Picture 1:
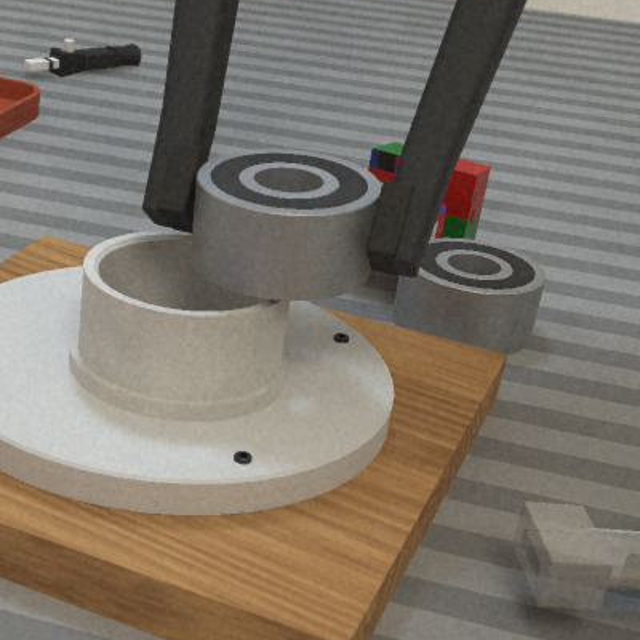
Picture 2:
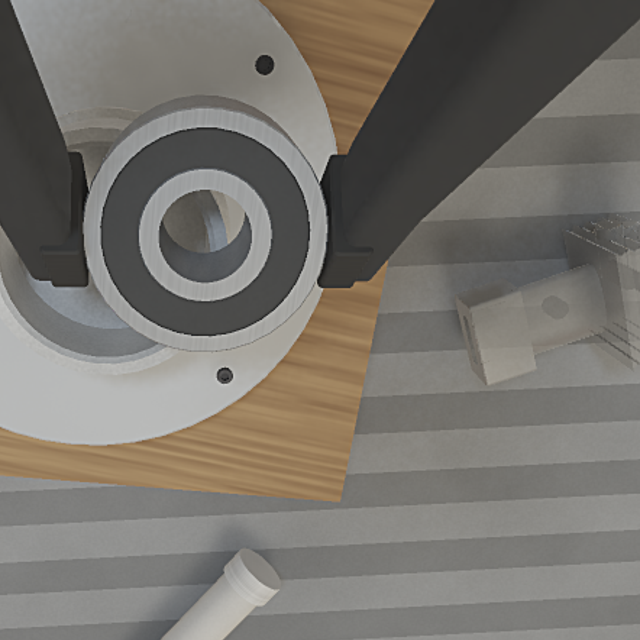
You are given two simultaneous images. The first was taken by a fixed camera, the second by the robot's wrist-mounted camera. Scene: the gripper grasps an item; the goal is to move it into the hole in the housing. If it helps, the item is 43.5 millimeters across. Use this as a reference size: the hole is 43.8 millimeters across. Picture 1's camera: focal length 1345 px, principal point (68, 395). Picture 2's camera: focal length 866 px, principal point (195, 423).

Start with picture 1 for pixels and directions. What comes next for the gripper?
Move the item 21.9 mm left and 5.1 mm closer to the camera. Then slide it straight in.
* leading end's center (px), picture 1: (279, 261)
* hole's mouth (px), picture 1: (187, 270)
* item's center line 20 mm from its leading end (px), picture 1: (288, 184)
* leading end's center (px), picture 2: (203, 211)
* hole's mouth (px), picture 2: (104, 258)
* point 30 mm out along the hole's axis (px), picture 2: (93, 298)
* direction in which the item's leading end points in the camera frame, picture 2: [-0.01, -0.43, 0.90]
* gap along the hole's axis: 2.9 mm
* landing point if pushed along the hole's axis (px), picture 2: (202, 209)
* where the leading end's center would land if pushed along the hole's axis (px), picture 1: (278, 272)
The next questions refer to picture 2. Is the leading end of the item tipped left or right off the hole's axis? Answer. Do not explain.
right
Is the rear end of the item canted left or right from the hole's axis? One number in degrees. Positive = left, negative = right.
1.6
